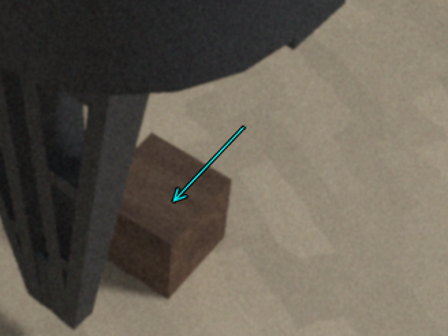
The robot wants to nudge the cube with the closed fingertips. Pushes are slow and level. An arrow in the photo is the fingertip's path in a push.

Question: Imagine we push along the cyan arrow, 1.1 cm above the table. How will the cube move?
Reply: It slides along with almost no turn.
